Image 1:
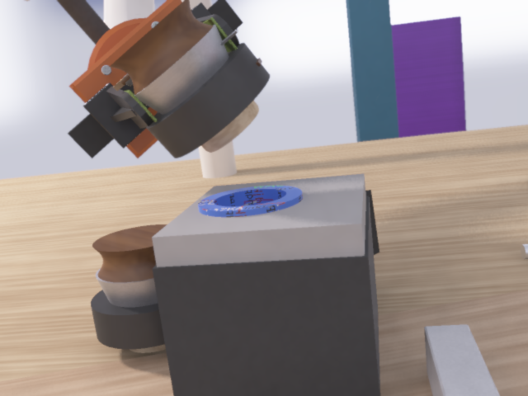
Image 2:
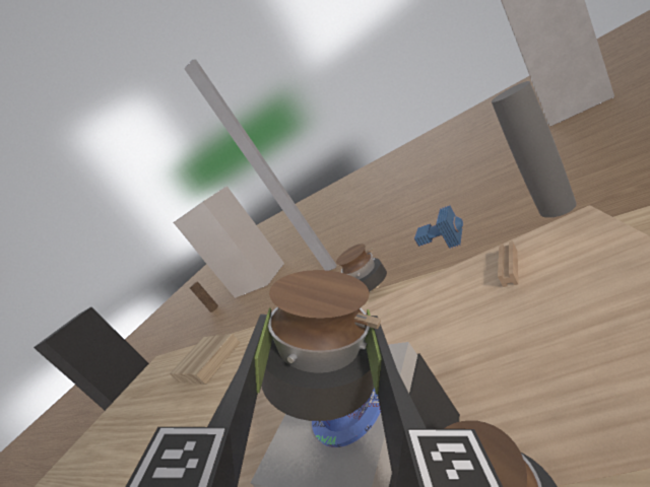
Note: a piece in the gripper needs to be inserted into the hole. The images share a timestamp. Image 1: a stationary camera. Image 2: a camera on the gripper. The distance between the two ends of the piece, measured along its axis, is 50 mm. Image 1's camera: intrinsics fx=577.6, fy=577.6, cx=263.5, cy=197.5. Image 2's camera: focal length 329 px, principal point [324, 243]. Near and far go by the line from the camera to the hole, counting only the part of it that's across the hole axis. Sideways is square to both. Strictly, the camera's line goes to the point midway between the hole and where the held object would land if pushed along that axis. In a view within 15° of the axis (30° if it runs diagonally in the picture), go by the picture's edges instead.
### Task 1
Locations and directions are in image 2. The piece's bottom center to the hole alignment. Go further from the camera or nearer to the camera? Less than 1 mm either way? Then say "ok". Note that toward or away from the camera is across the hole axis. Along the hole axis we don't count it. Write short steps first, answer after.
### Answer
Image 2: bottom at [317, 387], hole at [345, 404]
Image 1: bottom at [233, 130], hole at [250, 197]
Let g be the gap along the axis, d the offset away from image 2's camera, and s the offset to the right in image 2
s ≈ -5.1 mm
In image 2 it looks 13.3 mm out along the axis: 0.77 g + 0.63 d + 0.01 s = 13.3
In image 1 it looks 27.8 mm out along the axis: 0.98 g - 0.16 d - 0.14 s = 27.8
Solving: g = 25.9 mm, d = -10.5 mm
So: Further

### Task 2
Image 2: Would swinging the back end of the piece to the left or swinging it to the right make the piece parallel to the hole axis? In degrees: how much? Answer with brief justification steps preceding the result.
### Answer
Bottom at [317, 387]
30 mm back along its center line: [318, 331]
If it were straight, that would be at [279, 340]
The difference has a component of 35.7 px to the right
At about 2.41 px/mm, that's 35.7 / 2.41 = 14.8 mm
Its back end leans asin(14.8 / 30) = 30° that way, so its bottom points to the left
So: Left, 30 degrees

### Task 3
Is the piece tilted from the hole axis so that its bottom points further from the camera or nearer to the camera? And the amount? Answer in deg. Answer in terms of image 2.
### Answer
Further, 17 degrees
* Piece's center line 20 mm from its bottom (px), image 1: [200, 92]
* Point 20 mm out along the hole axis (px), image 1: [243, 147]
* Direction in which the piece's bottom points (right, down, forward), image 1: [0.63, 0.71, 0.32]
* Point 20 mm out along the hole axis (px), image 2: [324, 377]
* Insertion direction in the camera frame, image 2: [0.54, 0.79, 0.29]
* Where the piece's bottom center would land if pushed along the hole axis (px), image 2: [347, 423]
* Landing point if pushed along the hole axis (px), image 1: [241, 192]
